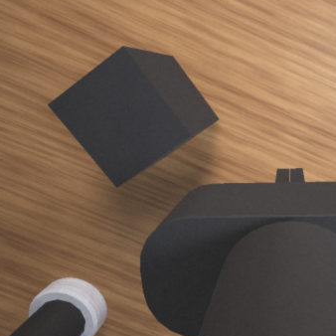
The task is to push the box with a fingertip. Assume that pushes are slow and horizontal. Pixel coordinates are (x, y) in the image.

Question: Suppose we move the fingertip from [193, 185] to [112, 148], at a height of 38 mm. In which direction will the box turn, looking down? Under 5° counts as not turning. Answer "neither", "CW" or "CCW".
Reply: CW

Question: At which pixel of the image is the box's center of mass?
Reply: [148, 113]

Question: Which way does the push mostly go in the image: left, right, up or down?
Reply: left
